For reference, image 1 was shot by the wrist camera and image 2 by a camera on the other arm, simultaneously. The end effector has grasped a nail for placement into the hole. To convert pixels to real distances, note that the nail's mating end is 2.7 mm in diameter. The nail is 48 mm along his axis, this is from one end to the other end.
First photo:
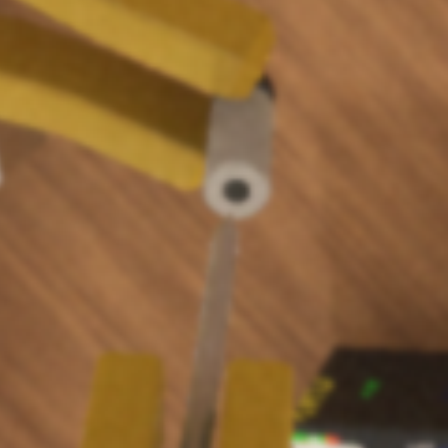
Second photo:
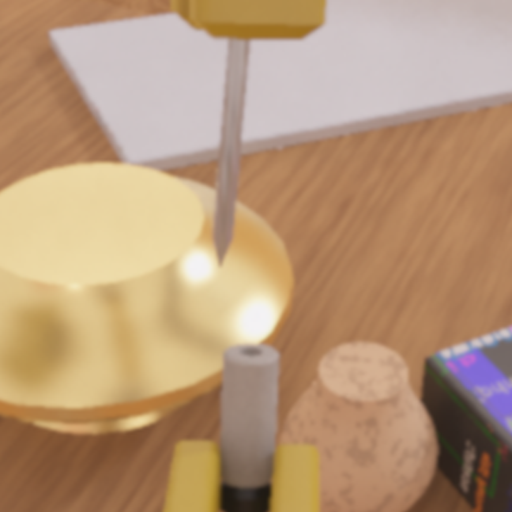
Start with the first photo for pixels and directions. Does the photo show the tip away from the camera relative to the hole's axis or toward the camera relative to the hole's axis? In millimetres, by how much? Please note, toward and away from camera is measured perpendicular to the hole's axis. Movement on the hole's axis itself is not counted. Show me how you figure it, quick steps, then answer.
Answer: The first photo: tip at (230, 213), hole at (236, 191)
The second photo: tip at (219, 267), hole at (251, 351)
Let g be the gap along the axis, d the offset away from the first photo's camera, and s the offset to the right in the first photo
s ≈ -0.4 mm
In the first photo it looks 2.3 mm out along the axis: 0.52 g + 0.85 d = 2.3
In the second photo it looks 10.4 mm out along the axis: 0.93 g + 0.09 d + 0.35 s = 10.4
Solving: g = 11.8 mm, d = -4.5 mm
Answer: 4.5 mm toward
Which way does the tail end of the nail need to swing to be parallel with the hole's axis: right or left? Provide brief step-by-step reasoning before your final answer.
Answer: Tip at (230, 213)
30 mm back along its center line: (200, 414)
If it were straight, that would be at (212, 401)
The difference has a component of 11.2 px left
At about 11.79 px/mm, that's 11.2 / 11.79 = 0.9 mm
Its tail end leans asin(0.9 / 30) = 2° that way, so its tip points right
Answer: right
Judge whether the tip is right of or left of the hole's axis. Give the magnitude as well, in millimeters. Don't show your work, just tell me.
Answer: 0.4 mm left
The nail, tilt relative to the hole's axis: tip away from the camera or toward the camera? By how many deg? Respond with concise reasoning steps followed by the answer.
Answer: If it were straight, the nail would be seen about 32° from end-on
It's seen about 35° from end-on
Its tail end leans 35 - 32 = 3° away from the camera, so its tip points toward the camera
Answer: 3° toward
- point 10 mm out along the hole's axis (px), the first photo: (231, 242)
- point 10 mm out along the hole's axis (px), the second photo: (253, 278)
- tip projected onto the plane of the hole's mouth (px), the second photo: (217, 355)
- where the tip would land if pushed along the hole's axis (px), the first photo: (235, 153)
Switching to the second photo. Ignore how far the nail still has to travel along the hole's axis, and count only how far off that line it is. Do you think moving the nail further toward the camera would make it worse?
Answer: Yes
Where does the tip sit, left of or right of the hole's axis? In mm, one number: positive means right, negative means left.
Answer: -4.3
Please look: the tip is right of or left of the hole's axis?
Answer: left
